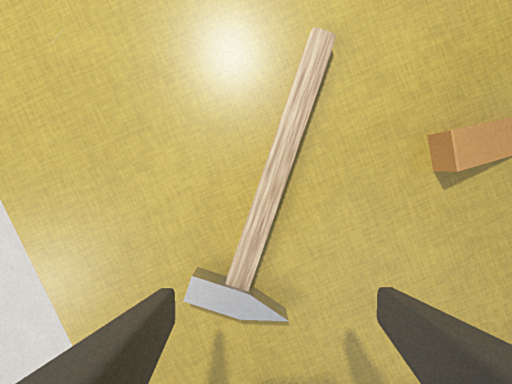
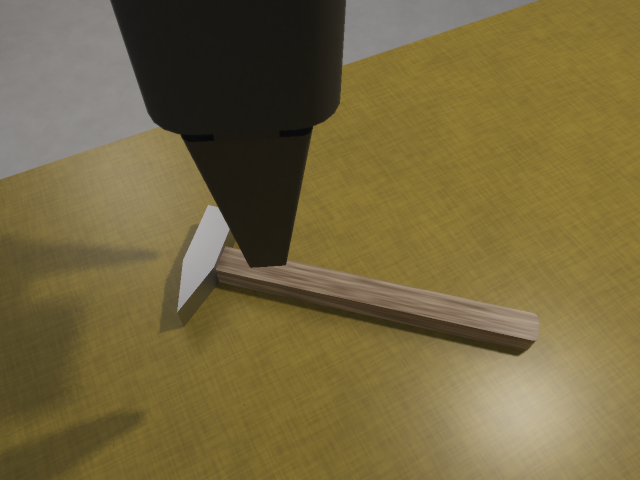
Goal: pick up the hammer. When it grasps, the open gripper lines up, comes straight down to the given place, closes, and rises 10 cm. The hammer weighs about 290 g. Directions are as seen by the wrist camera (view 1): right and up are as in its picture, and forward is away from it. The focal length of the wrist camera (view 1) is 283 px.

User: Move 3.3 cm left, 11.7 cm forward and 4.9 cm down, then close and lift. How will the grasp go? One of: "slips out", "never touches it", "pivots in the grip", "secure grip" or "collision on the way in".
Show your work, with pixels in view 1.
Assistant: Open fingertips: (175, 308) and (278, 307)
Their height above the table: 0.8 cm
Way in: a finger hits the hammer at (280, 315).
Answer: collision on the way in
